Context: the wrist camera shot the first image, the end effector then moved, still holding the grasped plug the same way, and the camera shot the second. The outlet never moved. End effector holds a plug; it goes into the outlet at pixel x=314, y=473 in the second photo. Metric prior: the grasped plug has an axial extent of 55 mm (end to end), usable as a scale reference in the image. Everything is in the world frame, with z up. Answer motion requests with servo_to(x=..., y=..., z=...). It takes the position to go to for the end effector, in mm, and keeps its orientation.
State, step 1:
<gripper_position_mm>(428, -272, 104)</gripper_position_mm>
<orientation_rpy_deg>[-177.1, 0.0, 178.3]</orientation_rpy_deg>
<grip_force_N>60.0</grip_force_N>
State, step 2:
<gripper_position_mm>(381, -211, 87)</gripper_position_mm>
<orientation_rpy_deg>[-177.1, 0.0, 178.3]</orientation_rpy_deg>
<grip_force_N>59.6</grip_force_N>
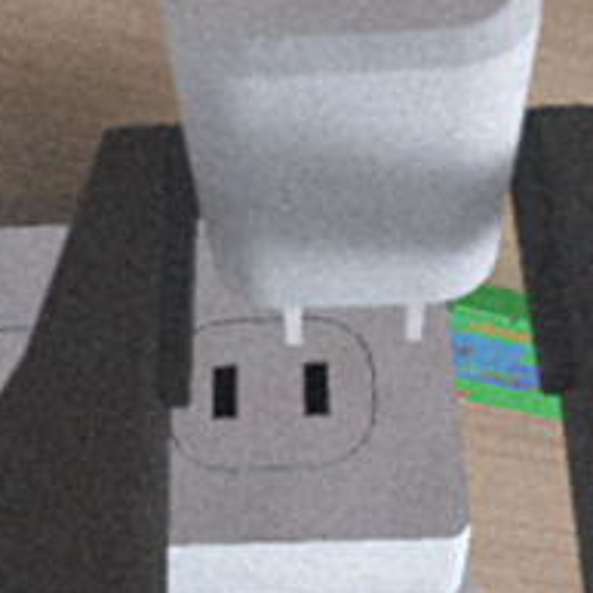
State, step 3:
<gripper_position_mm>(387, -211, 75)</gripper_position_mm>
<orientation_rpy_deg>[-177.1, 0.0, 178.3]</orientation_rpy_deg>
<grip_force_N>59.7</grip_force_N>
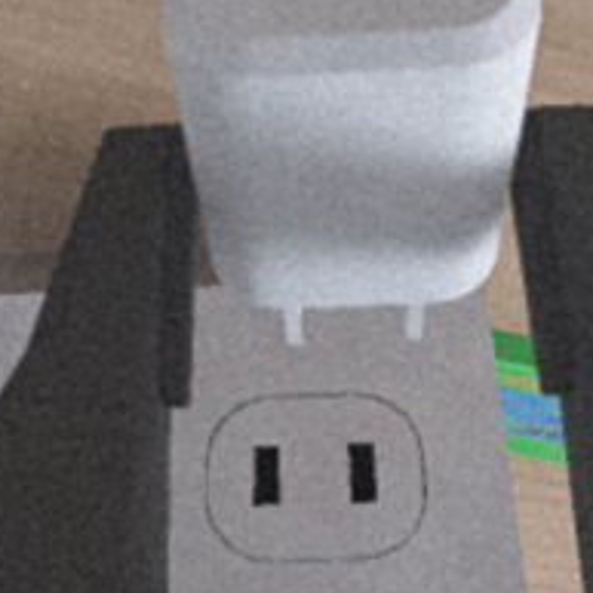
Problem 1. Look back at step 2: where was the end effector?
(381, -211, 87)
